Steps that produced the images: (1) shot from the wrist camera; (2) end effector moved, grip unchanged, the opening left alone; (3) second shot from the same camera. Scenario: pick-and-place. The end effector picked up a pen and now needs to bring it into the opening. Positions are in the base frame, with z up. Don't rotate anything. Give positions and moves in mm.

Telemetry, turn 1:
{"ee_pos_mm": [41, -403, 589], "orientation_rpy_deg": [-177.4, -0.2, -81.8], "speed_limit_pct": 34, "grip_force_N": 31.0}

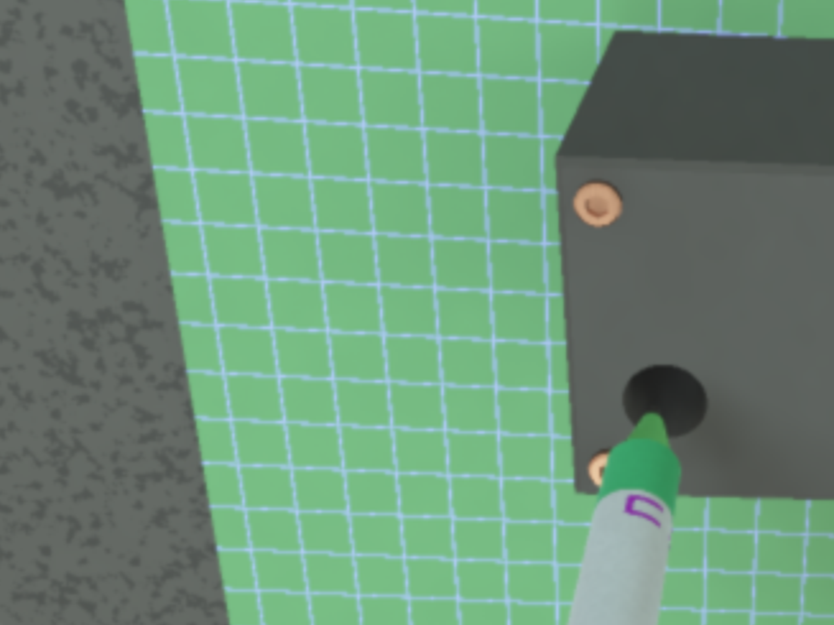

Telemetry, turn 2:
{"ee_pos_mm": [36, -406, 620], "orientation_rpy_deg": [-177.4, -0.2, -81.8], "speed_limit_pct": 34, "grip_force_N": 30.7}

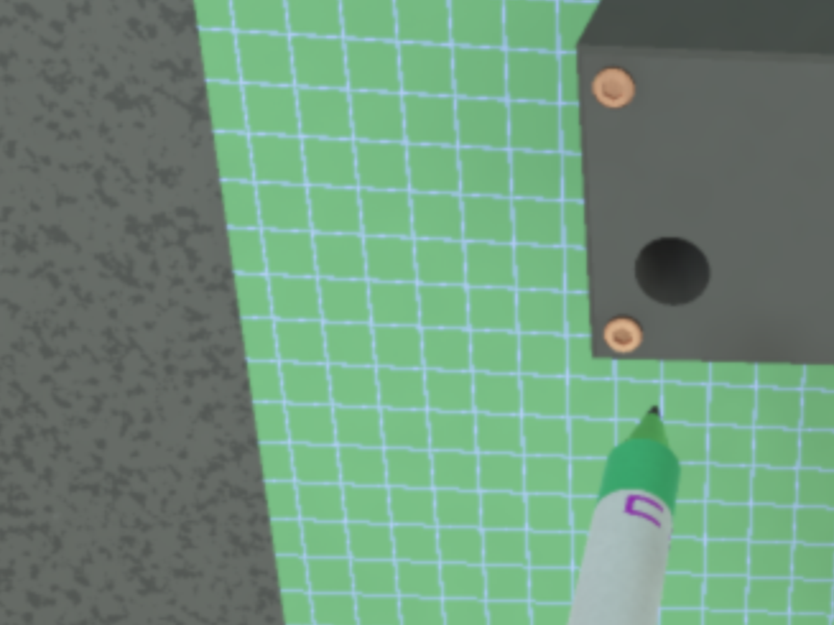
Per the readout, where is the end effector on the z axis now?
620 mm
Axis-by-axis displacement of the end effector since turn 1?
[-5, -3, 31]
